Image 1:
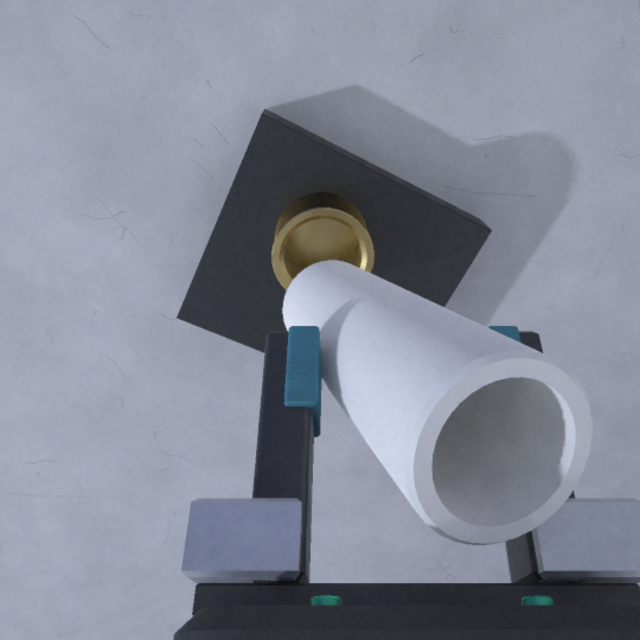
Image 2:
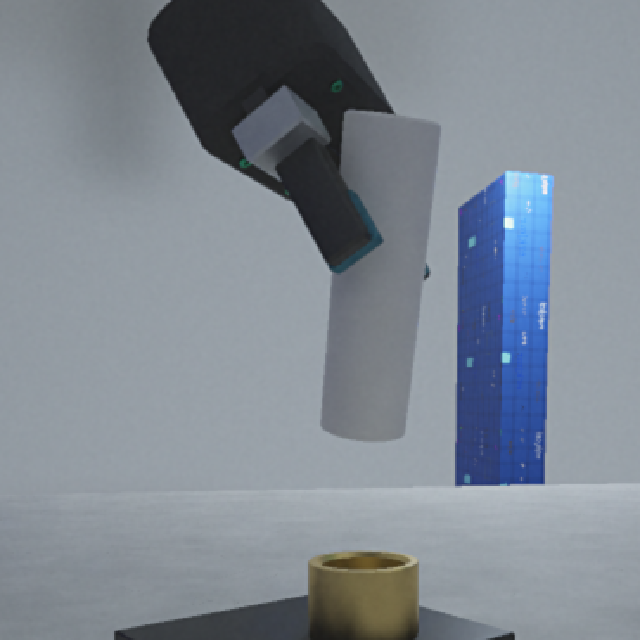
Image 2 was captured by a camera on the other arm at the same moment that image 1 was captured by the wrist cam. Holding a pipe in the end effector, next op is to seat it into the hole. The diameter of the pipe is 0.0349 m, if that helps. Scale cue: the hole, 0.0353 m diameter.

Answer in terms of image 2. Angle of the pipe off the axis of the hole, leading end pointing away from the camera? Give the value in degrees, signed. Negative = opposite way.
16
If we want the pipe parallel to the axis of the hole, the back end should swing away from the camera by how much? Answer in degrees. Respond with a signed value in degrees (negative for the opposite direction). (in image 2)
16
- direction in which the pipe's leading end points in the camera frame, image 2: [-0.12, 0.92, 0.36]
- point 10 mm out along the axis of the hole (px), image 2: [363, 536]
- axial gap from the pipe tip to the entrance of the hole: 55 mm
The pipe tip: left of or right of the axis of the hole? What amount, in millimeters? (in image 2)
0 mm
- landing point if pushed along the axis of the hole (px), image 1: [326, 258]
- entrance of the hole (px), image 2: [363, 560]
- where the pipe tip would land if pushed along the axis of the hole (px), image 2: [362, 560]
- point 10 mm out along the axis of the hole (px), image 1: [323, 266]
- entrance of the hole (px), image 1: [323, 258]
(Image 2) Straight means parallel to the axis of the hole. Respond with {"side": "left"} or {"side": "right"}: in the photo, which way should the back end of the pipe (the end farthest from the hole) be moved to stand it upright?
{"side": "left"}
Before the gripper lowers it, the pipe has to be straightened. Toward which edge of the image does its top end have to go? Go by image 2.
Left
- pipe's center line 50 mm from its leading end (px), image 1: [375, 345]
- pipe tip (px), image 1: [330, 308]
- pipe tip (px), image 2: [363, 427]
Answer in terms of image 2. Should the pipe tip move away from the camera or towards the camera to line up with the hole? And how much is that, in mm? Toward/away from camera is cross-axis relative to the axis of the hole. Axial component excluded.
away, 1 mm
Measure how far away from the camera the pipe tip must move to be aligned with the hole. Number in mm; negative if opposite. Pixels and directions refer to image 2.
1
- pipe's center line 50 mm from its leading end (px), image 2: [375, 304]
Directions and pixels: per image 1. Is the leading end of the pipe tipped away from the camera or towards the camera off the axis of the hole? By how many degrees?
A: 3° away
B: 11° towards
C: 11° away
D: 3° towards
C
